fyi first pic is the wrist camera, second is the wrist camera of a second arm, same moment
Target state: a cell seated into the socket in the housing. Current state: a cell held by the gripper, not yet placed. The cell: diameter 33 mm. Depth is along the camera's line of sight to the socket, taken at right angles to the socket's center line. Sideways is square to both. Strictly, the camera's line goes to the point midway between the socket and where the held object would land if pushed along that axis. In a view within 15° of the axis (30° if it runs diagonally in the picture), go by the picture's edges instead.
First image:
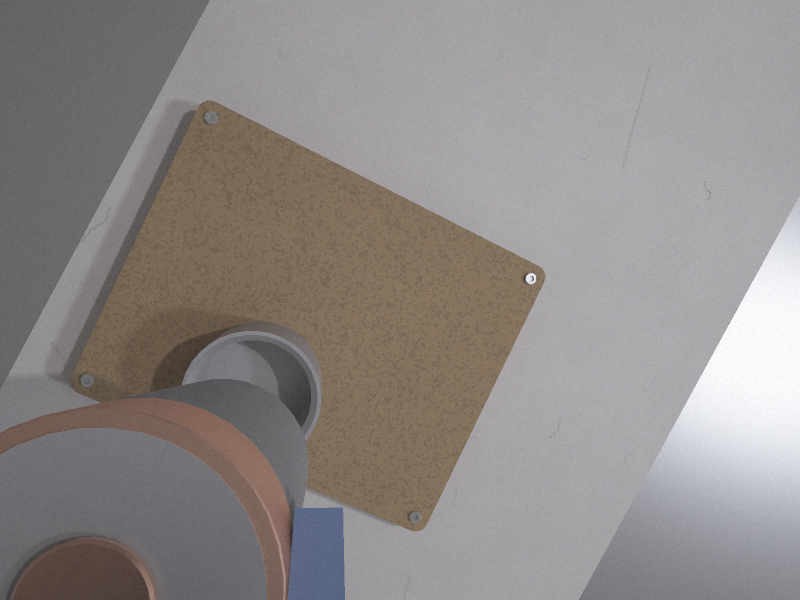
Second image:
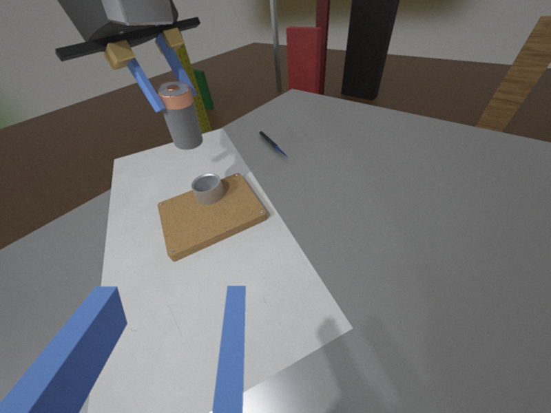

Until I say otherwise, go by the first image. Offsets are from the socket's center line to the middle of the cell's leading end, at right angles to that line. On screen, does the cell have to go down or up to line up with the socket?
Down
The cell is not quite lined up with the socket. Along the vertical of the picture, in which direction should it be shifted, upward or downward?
Downward
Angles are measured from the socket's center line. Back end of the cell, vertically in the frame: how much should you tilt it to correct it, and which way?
10°, down
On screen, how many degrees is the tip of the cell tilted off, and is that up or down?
10°, down
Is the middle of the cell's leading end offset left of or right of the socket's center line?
right
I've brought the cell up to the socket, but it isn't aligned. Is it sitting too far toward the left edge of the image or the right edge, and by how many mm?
The right edge, 2.1 mm
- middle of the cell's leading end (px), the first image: (219, 467)
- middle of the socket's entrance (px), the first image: (251, 399)
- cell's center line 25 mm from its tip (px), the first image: (188, 500)
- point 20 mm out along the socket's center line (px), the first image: (242, 417)
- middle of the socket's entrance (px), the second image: (205, 182)
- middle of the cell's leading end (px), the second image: (188, 141)
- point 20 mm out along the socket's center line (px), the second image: (201, 171)
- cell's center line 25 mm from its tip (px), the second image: (183, 122)
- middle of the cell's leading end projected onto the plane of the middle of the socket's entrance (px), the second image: (206, 184)
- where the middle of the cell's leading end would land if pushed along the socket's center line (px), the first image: (258, 386)
